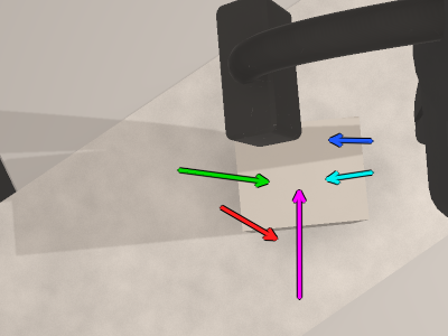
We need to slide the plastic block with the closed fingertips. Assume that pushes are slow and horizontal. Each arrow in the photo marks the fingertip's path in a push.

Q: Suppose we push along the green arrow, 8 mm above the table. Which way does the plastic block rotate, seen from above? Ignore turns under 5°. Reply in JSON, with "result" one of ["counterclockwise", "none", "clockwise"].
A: {"result": "none"}
